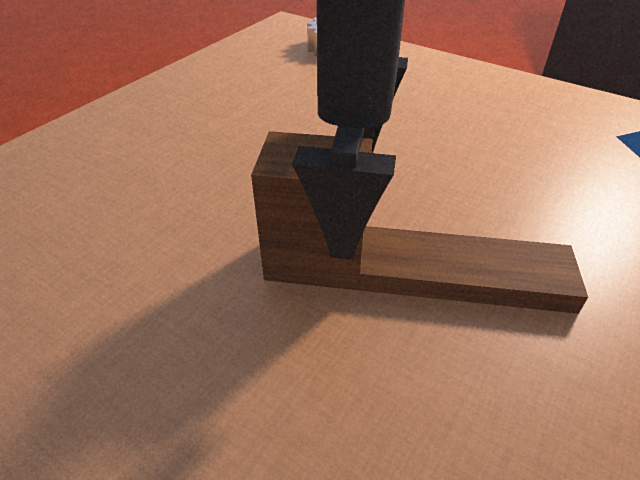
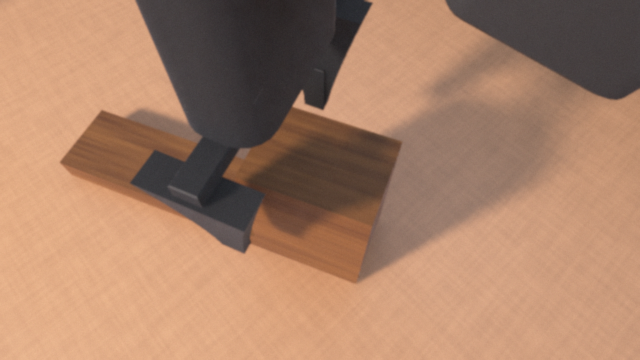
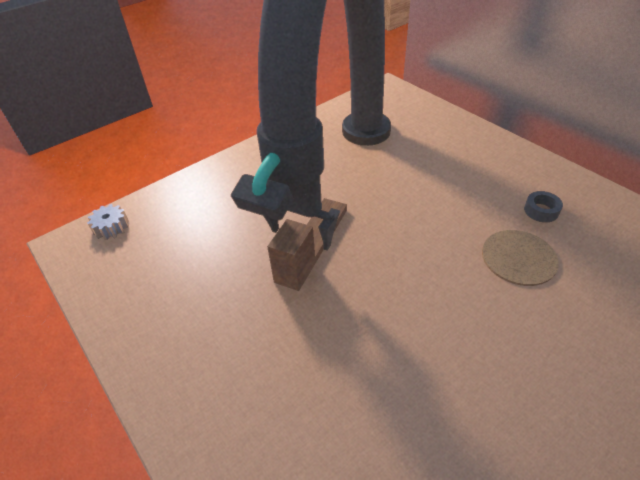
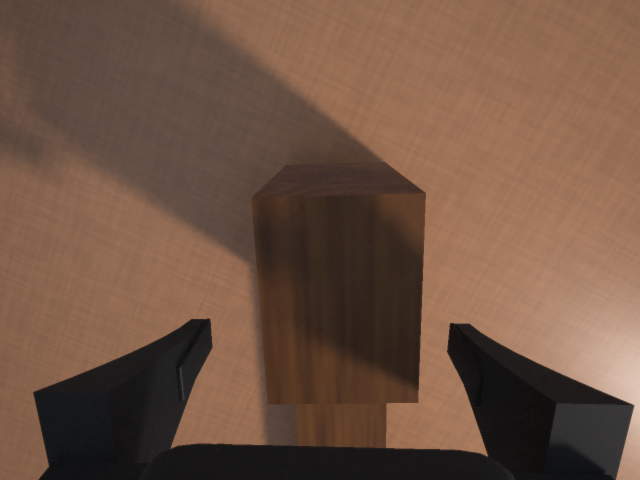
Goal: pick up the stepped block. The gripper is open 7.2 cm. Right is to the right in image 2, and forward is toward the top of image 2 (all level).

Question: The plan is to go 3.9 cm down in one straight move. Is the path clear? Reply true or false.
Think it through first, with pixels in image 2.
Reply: Path of the gripper's tip: (280, 167) to (286, 205)
Height above the table: 4.9 cm to 1.1 cm
After 3.1 cm, the body of the gripper hits the stepped block at (302, 109).
Answer: false
